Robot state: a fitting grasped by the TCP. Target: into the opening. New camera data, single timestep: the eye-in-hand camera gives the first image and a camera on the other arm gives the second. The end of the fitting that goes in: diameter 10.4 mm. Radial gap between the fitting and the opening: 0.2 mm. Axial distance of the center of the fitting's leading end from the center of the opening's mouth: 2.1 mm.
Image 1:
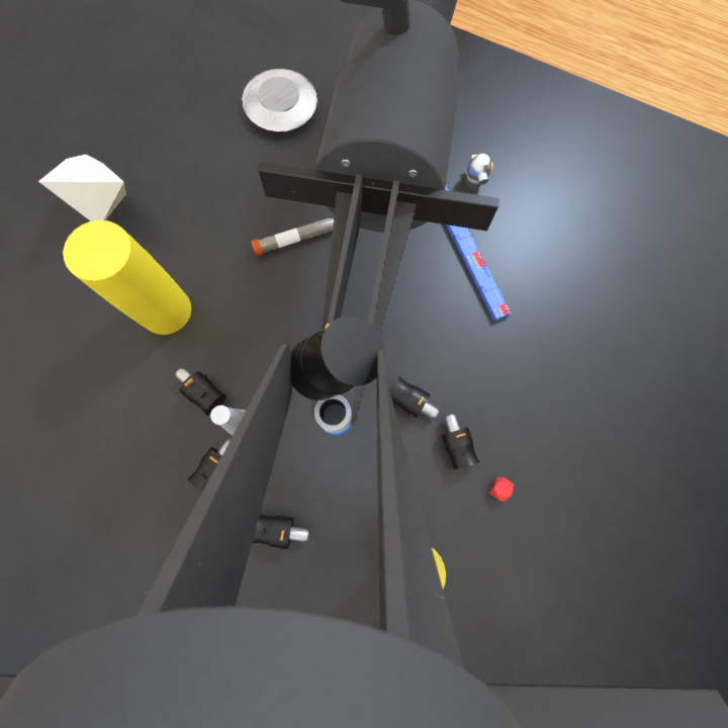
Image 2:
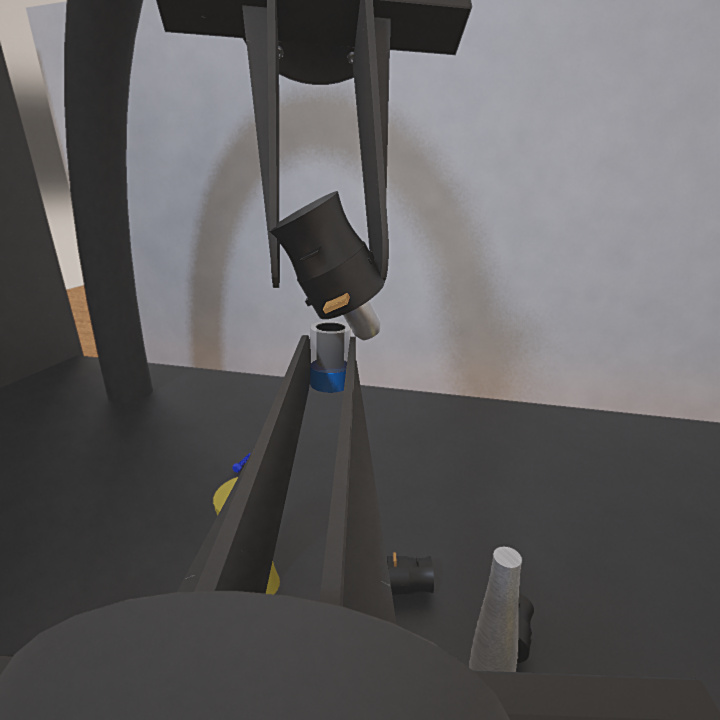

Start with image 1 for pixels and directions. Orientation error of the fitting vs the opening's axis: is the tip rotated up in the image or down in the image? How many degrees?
down, 1 degree

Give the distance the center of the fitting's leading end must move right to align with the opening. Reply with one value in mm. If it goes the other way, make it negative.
13

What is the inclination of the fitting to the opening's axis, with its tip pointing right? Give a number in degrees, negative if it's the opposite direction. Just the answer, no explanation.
-30

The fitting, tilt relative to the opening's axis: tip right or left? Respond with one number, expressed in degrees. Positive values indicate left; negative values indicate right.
30

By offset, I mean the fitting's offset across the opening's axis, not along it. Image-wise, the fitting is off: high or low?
High

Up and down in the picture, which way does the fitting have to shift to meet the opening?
Down
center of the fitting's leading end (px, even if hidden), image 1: [303, 376]
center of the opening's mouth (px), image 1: [332, 411]
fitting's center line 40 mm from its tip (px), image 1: [345, 355]
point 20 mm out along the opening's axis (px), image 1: [328, 405]
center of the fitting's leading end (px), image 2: [370, 333]
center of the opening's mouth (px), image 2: [330, 326]
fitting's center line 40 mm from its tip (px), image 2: [313, 230]
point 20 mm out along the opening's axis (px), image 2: [331, 274]
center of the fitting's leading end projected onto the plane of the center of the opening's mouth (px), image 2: [370, 339]
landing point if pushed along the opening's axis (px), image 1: [303, 377]

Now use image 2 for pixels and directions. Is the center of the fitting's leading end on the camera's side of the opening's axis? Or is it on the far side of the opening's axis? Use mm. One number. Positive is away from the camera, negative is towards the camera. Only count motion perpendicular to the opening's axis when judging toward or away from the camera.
-13
